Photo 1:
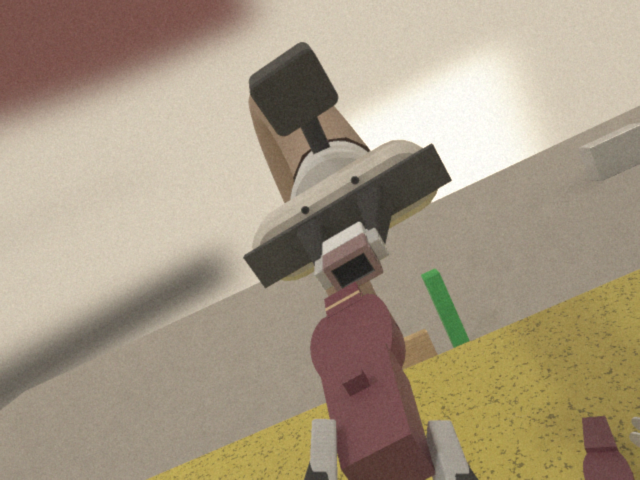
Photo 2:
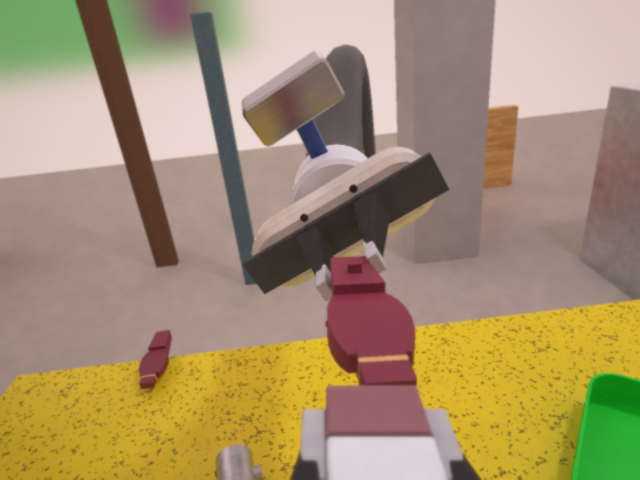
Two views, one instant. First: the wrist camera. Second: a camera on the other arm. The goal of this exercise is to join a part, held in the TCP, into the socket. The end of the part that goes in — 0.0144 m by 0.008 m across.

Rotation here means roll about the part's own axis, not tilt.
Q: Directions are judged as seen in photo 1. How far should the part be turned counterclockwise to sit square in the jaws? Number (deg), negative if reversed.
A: -30
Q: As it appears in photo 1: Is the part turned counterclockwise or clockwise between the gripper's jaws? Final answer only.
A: counterclockwise
